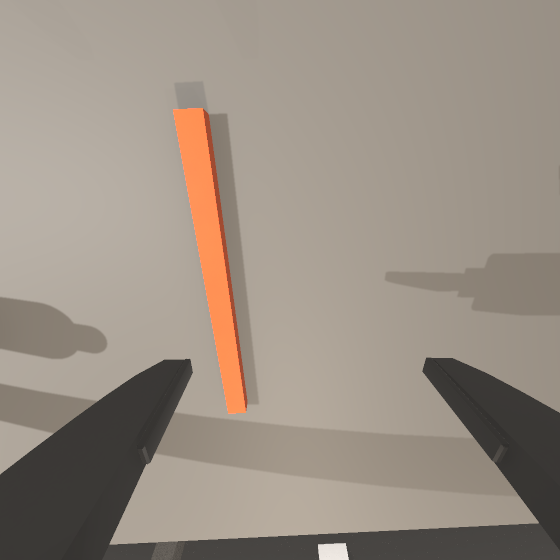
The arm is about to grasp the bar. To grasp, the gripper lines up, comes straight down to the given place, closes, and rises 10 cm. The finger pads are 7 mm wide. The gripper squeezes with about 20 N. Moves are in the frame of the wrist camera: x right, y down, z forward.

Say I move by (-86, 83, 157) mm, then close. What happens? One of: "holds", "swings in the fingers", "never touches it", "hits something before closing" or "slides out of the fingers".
holds

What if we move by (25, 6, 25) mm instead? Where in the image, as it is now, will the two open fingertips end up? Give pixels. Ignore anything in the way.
(264, 357) and (443, 356)

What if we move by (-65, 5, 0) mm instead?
(16, 378) and (247, 377)

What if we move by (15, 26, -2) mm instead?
(232, 438) and (468, 436)

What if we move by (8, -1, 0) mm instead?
(214, 362) and (445, 360)

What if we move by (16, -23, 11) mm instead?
(240, 300) and (445, 299)

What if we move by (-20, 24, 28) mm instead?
(173, 393) and (347, 392)

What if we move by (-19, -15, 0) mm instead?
(140, 323) and (371, 322)

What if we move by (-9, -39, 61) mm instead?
(214, 268) and (349, 267)
